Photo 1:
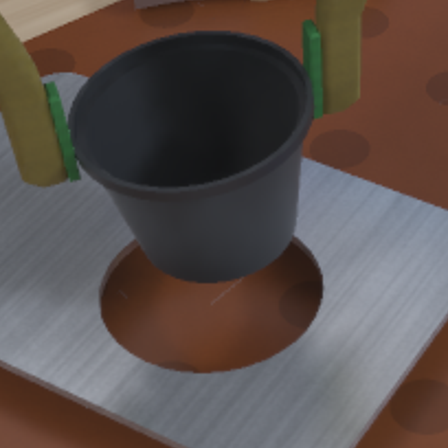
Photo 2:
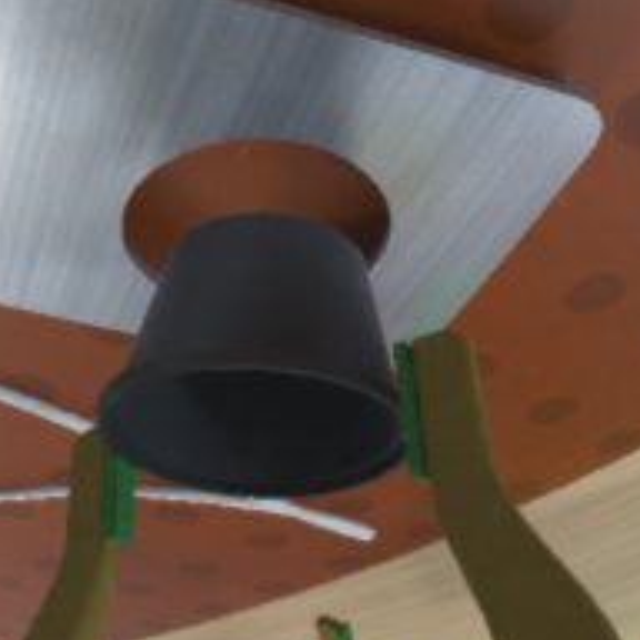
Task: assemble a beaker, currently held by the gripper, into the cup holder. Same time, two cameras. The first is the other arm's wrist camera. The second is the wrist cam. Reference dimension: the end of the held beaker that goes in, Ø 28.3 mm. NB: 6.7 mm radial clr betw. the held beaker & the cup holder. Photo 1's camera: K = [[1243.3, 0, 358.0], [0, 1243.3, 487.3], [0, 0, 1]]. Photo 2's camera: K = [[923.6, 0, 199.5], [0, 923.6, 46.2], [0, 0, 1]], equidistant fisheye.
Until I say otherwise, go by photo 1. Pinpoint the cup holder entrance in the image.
[211, 289]

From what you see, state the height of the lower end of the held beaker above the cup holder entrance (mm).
11

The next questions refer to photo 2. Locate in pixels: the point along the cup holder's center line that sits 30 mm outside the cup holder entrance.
[258, 405]

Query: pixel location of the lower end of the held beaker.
[267, 274]

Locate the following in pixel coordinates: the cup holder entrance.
[256, 235]

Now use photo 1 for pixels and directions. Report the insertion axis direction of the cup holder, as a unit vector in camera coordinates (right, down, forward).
[0.01, 0.59, 0.80]

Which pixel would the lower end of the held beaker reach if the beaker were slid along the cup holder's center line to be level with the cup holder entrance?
[224, 272]

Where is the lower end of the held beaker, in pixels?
[218, 226]

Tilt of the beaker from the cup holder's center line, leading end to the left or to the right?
right

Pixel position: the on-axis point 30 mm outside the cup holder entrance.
[192, 158]

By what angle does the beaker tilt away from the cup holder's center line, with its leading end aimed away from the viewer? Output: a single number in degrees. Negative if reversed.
0.9

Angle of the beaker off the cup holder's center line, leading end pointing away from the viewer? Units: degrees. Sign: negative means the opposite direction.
0.9

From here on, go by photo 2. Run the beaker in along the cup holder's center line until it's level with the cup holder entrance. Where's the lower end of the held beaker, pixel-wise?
[265, 214]

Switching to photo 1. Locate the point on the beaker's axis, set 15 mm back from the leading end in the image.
[203, 160]

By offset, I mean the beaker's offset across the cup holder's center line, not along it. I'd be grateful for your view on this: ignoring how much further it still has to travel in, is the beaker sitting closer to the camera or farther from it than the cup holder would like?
farther

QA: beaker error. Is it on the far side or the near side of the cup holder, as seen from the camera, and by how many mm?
Far side, 4 mm

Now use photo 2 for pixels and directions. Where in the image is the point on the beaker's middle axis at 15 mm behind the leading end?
[260, 366]
